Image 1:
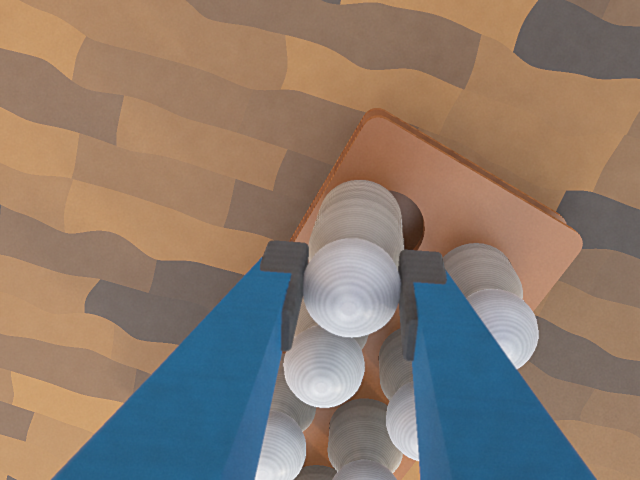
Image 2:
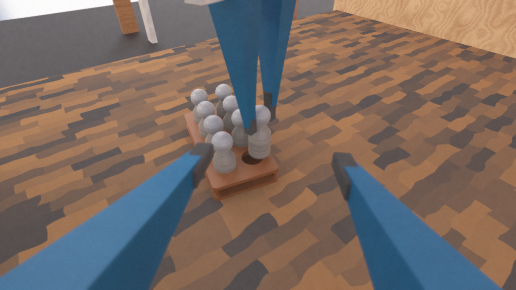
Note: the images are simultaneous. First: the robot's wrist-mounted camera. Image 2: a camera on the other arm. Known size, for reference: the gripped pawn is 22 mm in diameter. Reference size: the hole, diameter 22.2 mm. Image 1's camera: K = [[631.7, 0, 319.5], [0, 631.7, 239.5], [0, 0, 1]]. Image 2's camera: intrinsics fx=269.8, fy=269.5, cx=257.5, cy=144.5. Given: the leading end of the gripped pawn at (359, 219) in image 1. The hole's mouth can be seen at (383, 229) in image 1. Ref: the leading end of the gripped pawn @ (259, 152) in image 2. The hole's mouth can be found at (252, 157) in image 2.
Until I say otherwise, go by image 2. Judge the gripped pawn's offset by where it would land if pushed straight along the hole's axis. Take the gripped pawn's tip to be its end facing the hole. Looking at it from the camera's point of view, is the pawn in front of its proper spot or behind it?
behind
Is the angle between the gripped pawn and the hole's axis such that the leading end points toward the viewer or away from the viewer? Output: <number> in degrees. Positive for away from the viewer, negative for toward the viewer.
-1
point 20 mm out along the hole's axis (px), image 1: (386, 255)
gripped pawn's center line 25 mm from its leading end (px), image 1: (355, 253)
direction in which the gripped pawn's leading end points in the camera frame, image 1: [0.10, -0.34, 0.94]
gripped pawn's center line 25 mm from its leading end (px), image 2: (259, 132)
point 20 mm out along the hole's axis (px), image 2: (251, 142)
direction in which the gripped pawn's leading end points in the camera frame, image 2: [-0.01, 0.78, 0.63]
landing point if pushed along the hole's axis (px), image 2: (259, 155)
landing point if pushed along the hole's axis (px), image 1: (360, 214)
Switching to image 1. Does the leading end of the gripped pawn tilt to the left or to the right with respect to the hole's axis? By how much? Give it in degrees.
2° right
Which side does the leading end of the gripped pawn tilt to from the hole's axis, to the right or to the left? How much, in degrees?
2° right
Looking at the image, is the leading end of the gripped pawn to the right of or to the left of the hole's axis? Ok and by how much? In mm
6.3 mm left
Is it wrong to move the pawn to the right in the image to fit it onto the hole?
No
